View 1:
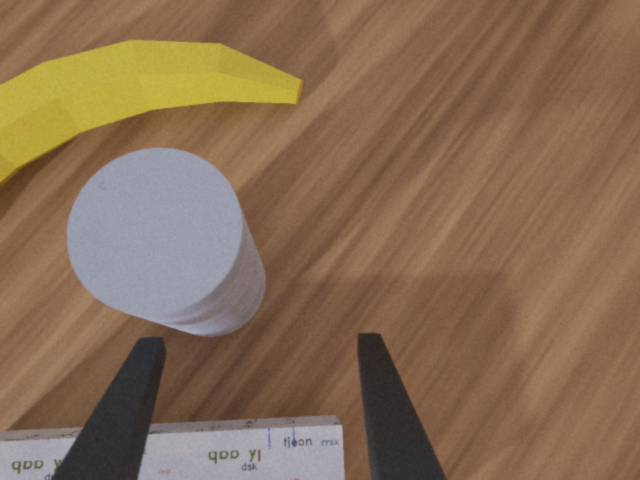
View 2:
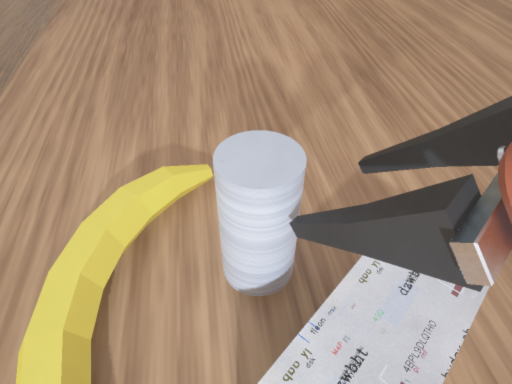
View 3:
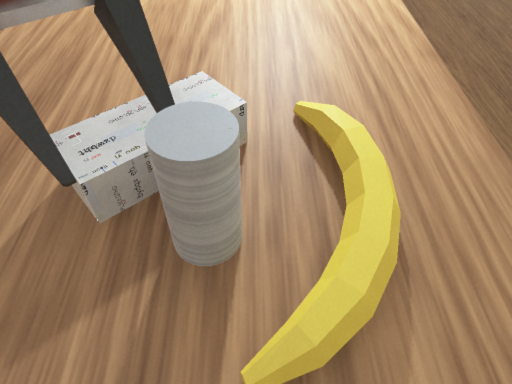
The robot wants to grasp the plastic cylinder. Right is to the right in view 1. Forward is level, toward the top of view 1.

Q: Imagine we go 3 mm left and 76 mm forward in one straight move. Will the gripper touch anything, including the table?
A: Yes
